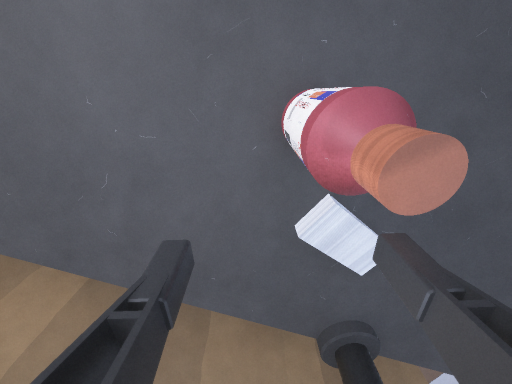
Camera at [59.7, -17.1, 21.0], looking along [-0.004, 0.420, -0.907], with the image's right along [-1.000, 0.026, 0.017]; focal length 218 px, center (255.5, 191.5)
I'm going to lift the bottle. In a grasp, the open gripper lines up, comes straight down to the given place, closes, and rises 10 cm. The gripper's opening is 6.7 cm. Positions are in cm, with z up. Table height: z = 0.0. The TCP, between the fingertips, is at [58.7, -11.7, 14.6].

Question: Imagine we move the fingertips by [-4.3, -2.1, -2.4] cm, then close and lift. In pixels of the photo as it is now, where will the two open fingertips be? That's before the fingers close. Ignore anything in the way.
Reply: [299, 172] and [455, 167]

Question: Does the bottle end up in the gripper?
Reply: Yes.

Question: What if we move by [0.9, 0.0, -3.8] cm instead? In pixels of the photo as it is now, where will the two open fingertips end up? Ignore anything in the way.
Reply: [193, 204] and [321, 201]

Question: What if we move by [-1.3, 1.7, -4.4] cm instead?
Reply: [237, 224] and [351, 220]
